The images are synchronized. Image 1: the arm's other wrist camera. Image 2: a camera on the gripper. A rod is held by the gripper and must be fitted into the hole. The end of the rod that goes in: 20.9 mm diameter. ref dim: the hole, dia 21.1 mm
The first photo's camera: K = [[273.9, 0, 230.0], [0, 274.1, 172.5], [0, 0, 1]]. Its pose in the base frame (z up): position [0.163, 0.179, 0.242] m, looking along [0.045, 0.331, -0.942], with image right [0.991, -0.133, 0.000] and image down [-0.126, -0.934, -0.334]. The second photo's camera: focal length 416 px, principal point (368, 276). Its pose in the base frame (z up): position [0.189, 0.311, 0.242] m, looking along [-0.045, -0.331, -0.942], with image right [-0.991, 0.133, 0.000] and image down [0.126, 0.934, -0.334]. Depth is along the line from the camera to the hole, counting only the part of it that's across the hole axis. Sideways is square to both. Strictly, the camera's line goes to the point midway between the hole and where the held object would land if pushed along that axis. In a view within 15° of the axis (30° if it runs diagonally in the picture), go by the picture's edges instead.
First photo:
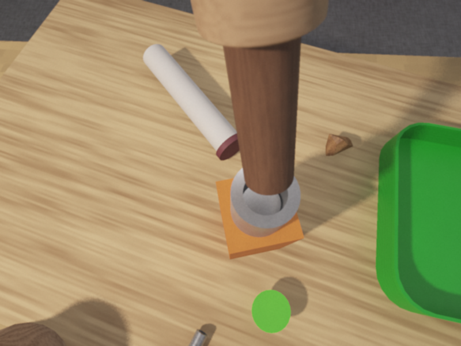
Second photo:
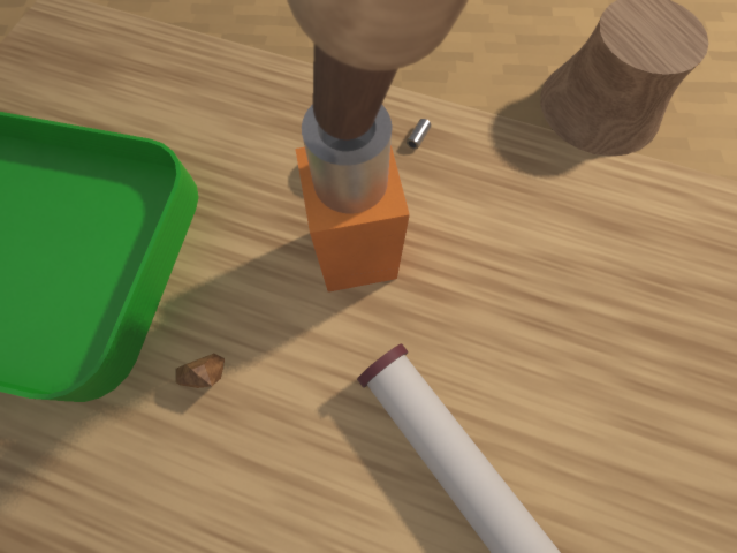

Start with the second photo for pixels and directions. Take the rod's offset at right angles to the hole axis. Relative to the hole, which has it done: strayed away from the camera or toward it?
toward
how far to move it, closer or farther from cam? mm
farther, 3.8 mm
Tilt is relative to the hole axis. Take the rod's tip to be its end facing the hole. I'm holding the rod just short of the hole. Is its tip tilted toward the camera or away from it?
Away from the camera.
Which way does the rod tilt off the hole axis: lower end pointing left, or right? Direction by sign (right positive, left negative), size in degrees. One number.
-6
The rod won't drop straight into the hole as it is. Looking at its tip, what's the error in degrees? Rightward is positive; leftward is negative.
-6°
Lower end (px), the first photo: (268, 175)
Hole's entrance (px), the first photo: (265, 192)
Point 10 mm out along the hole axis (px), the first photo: (268, 186)
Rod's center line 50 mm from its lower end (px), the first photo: (262, 62)
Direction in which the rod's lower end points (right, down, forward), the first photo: [0.14, 0.65, 0.75]
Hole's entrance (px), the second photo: (346, 126)
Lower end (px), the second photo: (345, 107)
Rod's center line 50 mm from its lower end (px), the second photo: (365, 18)
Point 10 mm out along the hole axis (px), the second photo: (345, 106)
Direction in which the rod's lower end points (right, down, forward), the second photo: [-0.14, -0.03, 0.99]
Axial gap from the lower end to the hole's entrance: 14.0 mm
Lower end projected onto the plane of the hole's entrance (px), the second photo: (347, 135)
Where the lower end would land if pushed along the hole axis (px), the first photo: (264, 185)
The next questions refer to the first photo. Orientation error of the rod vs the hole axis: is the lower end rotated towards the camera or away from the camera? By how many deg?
Towards, 16°
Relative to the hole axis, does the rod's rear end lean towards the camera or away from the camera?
Away
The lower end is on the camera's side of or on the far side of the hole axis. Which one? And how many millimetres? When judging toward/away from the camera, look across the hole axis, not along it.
Far side, 3.4 mm
